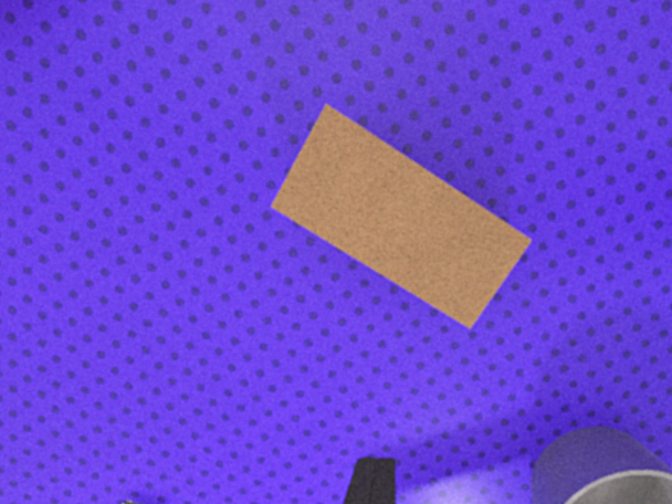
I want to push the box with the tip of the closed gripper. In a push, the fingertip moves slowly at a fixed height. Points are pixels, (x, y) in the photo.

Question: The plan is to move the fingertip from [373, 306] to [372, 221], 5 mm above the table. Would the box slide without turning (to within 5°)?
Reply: No
